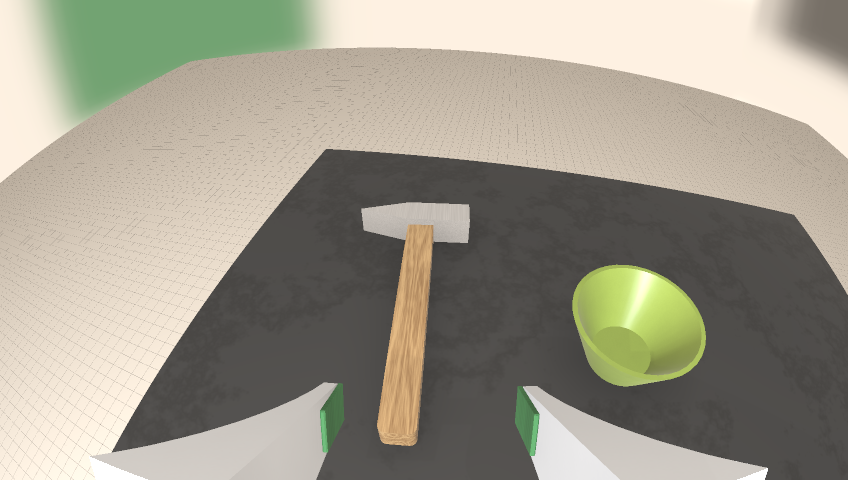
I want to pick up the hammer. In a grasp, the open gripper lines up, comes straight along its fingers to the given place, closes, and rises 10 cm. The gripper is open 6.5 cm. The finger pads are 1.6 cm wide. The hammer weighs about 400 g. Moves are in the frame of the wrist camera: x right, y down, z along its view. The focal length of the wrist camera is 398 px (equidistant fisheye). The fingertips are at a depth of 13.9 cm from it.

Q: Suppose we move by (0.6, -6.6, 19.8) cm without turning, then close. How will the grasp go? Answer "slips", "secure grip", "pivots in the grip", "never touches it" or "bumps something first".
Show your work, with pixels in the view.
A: Open fingertips: (395, 234) and (471, 235)
Their height above the table: 1.4 cm
Way in: clear.
The fingers overlap it by 1.6 cm from their tips.
Width at the pads: 2.3 cm
Once gripped, the pads press on it head-on.
Weight: about 400 g
Center of mass: (424, 230)
The pads can hold that.
Answer: secure grip

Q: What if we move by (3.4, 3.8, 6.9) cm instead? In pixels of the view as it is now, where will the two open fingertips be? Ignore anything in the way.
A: (430, 415) and (542, 413)

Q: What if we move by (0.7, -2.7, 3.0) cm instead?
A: (369, 318) and (518, 319)

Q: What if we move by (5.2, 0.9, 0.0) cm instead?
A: (481, 423) and (634, 411)

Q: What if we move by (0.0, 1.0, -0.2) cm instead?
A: (344, 426) and (515, 429)

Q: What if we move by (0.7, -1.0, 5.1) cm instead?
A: (376, 344) and (507, 345)

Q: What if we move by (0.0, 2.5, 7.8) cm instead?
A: (371, 388) and (484, 390)

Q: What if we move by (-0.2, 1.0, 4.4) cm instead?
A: (357, 385) and (490, 388)
